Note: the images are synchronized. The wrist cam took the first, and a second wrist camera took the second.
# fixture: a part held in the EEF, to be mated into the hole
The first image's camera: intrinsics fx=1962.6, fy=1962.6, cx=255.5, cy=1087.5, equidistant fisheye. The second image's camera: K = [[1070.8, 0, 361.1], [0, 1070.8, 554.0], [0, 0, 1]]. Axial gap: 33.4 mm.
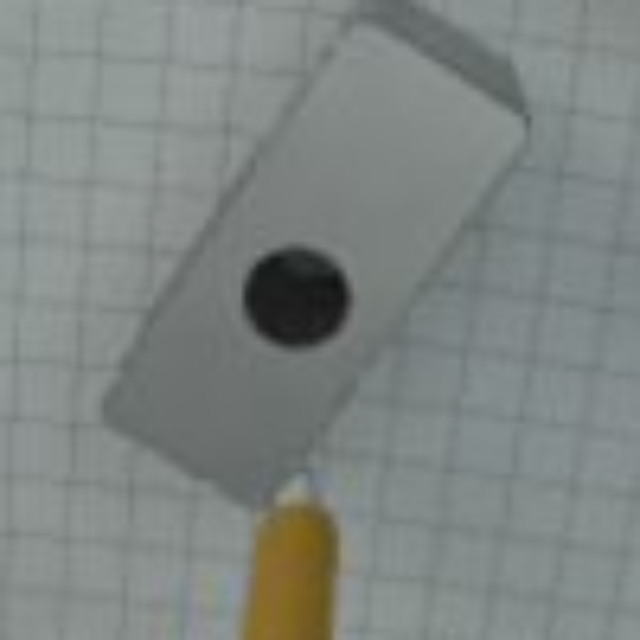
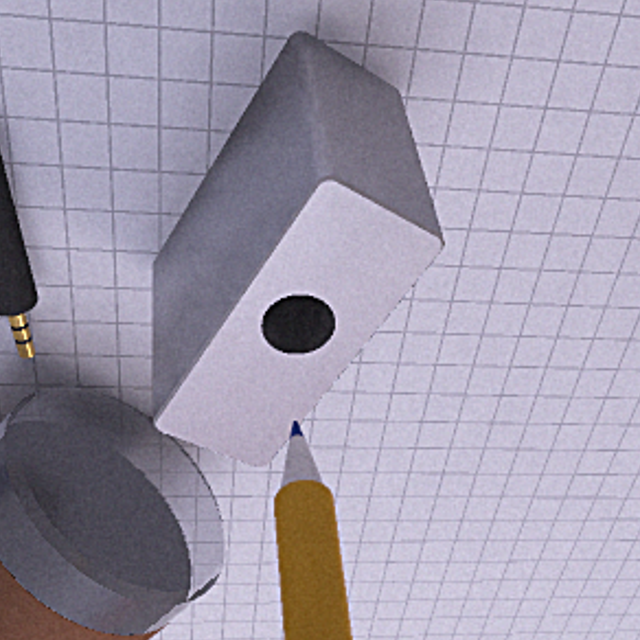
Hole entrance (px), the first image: (296, 298)
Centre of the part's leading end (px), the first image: (306, 469)
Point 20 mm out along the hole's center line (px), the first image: (283, 343)
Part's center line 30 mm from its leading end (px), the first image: (290, 606)
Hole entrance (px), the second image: (298, 325)
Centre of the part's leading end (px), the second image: (295, 423)
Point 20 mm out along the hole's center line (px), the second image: (310, 407)
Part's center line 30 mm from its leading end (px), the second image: (312, 580)
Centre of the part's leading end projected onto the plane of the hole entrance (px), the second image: (276, 278)
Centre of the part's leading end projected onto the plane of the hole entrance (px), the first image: (325, 376)
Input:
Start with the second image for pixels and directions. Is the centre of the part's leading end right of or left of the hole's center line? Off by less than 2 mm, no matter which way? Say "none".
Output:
Left
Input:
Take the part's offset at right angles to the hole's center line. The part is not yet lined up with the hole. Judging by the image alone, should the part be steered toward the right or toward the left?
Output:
Toward the right
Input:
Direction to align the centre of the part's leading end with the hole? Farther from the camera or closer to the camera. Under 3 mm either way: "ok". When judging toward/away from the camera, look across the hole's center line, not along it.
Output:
Farther
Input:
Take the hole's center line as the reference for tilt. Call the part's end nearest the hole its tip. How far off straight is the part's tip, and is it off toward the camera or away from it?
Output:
4.8°, away from the camera
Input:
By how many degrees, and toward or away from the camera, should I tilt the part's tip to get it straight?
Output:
4.8 degrees, toward the camera.
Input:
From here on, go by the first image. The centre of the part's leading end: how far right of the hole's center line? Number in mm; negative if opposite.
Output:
5.4
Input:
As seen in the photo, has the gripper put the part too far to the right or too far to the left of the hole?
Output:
It has put it too far to the right.
